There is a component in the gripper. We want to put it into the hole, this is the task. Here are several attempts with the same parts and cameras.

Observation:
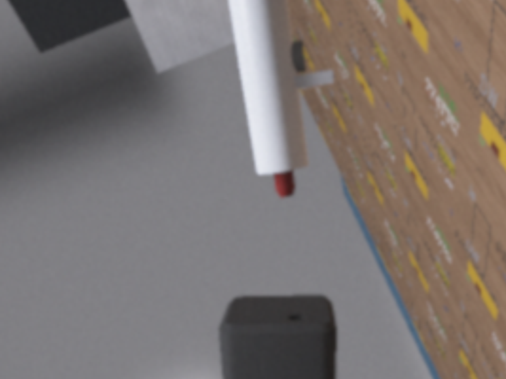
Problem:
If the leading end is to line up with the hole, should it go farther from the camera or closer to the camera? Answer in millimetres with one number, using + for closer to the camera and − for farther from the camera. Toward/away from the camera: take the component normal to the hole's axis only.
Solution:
-1.1
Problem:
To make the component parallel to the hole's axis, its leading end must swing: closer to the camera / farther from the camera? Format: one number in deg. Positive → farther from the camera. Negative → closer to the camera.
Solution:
0
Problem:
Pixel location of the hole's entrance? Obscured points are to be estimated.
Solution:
(296, 317)

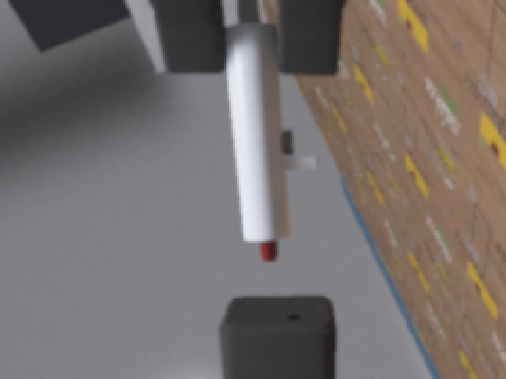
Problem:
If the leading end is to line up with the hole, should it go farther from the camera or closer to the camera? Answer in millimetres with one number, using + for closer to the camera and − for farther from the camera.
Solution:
5.8
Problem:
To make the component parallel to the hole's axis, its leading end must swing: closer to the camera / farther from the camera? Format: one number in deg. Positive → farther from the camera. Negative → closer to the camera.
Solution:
2
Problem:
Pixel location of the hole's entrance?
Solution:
(296, 317)

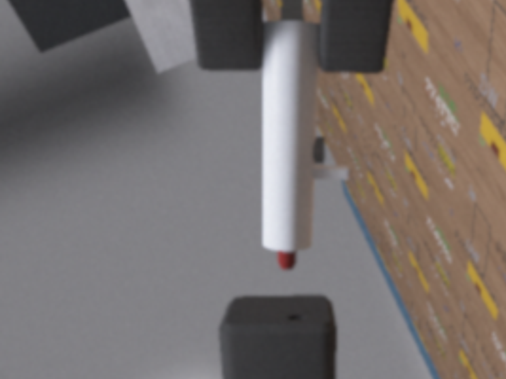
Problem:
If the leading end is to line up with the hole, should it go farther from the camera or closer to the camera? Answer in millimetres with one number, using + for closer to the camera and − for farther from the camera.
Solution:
0.5
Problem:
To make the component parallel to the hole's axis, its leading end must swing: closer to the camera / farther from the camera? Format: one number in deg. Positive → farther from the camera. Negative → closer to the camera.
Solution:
-4
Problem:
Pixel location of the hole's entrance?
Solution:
(296, 317)

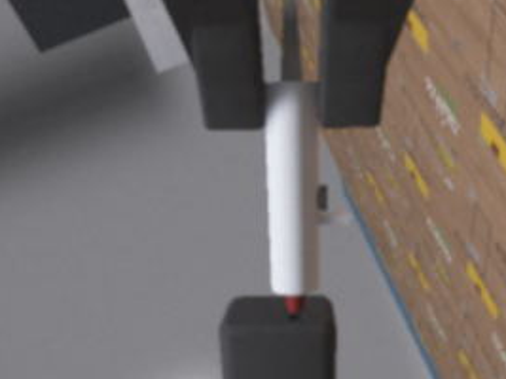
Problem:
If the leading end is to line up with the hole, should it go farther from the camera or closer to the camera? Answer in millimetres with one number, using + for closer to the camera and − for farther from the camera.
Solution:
0.0
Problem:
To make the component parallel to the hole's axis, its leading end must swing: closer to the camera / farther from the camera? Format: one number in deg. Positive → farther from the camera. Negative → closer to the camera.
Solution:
0
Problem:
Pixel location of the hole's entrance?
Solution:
(296, 317)

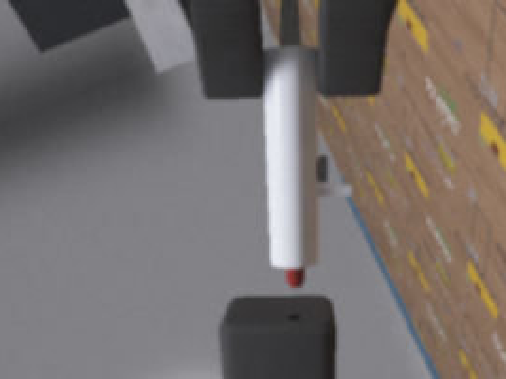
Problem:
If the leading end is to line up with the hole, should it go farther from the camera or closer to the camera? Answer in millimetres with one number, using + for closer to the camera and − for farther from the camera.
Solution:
0.1
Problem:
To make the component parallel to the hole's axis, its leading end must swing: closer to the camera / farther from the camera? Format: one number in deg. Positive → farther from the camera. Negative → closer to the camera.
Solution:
1
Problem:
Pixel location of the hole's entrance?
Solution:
(296, 317)

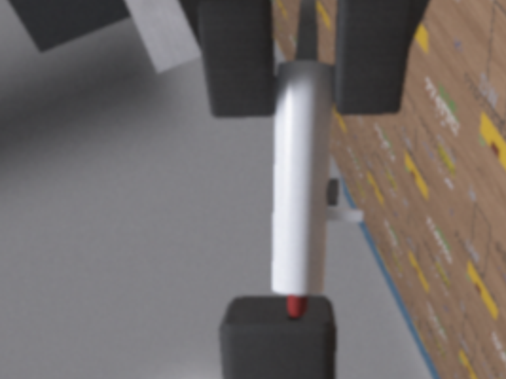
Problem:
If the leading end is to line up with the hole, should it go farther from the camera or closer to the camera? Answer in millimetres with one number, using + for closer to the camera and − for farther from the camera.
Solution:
-9.8
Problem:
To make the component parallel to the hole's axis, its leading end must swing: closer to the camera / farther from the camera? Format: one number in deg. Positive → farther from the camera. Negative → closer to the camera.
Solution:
5
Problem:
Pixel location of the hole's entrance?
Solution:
(296, 317)
